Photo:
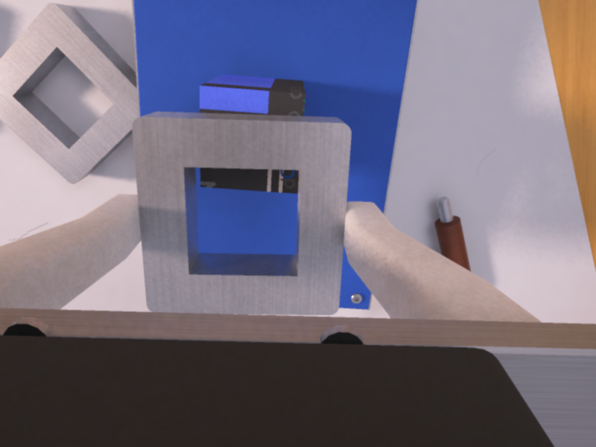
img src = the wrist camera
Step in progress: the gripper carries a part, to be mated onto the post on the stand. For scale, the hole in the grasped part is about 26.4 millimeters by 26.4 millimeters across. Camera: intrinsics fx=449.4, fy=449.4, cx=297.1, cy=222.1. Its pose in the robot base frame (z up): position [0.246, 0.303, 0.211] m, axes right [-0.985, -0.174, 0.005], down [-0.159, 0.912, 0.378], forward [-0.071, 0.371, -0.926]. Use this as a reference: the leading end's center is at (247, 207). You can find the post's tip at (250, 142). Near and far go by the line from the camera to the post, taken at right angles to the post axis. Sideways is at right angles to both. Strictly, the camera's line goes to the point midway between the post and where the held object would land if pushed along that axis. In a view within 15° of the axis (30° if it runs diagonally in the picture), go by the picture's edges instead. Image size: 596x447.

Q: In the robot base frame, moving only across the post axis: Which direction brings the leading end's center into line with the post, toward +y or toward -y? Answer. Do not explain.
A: -y

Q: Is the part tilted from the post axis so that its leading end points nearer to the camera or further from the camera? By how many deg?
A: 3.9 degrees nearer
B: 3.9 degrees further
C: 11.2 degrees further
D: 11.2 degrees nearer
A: B

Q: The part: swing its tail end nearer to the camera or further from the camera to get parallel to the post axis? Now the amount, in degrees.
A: further, 3.9 degrees

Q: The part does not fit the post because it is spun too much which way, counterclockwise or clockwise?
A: counterclockwise

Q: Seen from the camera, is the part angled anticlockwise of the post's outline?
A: Yes

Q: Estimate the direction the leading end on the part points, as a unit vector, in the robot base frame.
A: [0.02, 0.07, -1.00]

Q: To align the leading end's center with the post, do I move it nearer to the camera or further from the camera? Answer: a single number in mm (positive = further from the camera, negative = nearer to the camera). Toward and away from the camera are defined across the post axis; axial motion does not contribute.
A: -16.2

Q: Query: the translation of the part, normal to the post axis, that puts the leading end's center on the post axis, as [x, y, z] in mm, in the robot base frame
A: [1.6, -16.8, 0.0]

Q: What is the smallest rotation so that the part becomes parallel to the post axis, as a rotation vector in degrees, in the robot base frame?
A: [-4, 1, 0]

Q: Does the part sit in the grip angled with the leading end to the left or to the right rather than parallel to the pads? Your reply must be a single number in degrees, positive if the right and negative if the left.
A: -1.5

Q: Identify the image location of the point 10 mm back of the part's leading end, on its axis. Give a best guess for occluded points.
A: (244, 219)

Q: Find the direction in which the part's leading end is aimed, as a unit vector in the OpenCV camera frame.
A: [-0.03, -0.32, 0.95]

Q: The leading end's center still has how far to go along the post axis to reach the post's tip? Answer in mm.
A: Hard to tell when looking along the axis: probably 0 to 9 mm. A look from the side would settle it.

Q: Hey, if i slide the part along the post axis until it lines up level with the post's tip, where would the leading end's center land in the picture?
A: (248, 204)
